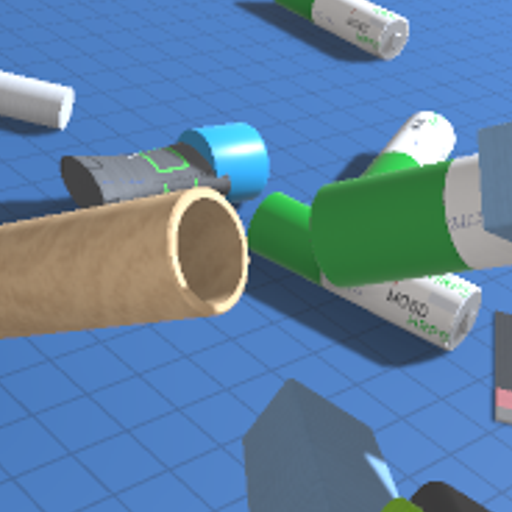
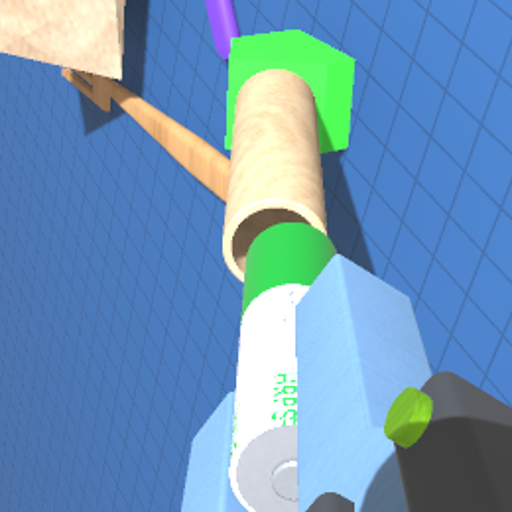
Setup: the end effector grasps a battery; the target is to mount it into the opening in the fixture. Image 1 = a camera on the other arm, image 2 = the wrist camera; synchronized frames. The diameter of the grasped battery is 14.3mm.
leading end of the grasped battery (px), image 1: (336, 236)
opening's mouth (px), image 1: (211, 250)
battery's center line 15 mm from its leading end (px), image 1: (436, 219)
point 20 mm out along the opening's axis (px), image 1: (332, 232)
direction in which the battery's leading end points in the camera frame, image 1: [-0.80, 0.15, 0.58]
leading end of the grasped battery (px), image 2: (292, 263)
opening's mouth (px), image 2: (275, 247)
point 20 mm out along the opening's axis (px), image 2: (275, 311)
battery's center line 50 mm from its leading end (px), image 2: (293, 475)
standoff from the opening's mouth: 16.3 mm
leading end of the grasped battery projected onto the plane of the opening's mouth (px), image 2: (291, 214)
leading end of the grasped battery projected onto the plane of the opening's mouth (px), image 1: (240, 250)

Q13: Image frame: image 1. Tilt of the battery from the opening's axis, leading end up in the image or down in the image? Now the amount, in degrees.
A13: down, 1.1°

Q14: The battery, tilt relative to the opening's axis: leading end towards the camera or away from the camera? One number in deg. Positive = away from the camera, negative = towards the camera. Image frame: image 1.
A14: -1.8

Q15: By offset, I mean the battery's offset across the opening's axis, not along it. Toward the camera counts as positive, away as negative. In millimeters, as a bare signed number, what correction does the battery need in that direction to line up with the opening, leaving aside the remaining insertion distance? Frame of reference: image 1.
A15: 6.7

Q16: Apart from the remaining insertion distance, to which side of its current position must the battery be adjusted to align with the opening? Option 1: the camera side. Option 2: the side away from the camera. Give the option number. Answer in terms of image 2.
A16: 2
